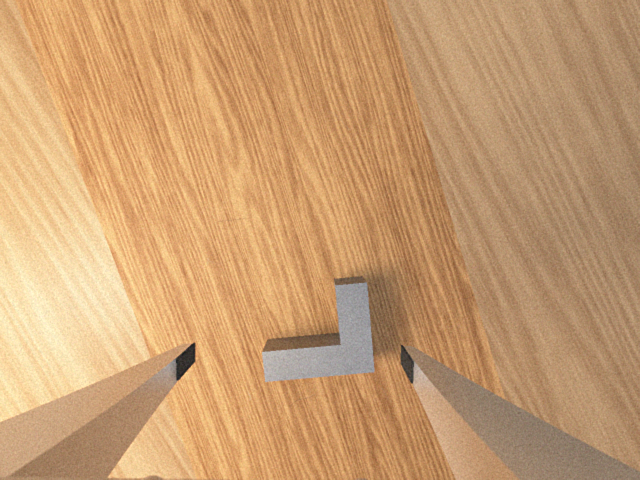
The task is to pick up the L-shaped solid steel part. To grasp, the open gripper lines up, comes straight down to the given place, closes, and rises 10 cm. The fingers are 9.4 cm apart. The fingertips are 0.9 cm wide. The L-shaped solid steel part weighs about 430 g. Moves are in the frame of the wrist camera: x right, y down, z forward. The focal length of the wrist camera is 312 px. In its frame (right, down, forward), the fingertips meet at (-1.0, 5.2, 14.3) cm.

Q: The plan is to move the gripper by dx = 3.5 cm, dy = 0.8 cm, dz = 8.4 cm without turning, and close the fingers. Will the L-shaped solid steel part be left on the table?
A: No.

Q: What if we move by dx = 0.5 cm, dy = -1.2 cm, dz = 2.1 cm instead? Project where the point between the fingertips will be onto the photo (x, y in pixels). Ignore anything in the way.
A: (310, 316)

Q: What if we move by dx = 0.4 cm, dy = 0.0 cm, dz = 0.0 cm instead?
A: (306, 353)

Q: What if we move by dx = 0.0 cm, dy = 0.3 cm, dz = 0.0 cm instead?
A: (298, 359)

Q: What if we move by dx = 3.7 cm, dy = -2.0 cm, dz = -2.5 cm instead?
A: (391, 324)

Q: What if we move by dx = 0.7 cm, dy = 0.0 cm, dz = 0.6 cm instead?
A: (313, 348)

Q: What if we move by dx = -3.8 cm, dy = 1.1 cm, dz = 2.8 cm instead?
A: (232, 354)

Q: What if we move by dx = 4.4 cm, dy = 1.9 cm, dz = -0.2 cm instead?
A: (394, 397)

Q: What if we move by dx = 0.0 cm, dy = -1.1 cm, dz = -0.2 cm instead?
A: (297, 330)
